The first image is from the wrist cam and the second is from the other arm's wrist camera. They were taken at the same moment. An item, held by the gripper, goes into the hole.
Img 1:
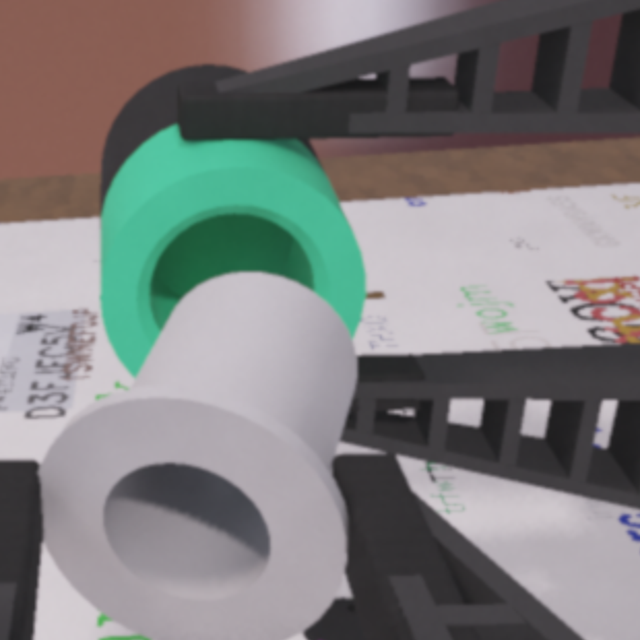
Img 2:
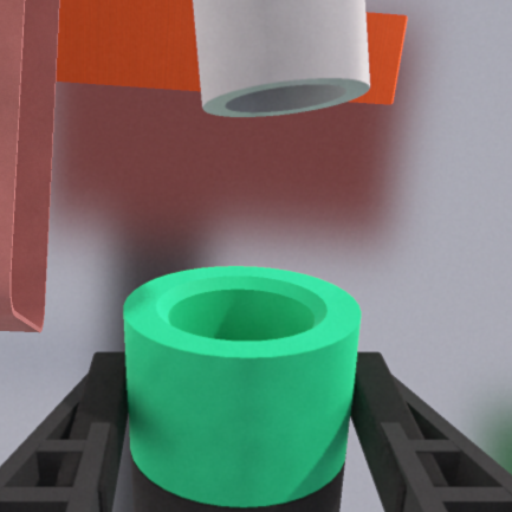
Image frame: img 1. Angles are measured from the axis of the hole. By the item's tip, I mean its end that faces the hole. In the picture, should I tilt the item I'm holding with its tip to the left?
Yes
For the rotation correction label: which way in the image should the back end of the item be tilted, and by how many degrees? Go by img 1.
Right, 19°
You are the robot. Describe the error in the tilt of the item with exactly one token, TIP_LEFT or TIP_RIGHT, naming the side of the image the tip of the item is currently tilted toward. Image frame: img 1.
TIP_RIGHT
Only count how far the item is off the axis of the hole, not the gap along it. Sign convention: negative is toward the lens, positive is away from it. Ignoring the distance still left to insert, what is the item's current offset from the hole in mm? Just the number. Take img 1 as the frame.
-5
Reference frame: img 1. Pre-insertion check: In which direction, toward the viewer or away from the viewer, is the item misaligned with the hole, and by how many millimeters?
Toward the viewer, 5 mm
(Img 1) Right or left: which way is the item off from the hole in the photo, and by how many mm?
Right, 1 mm
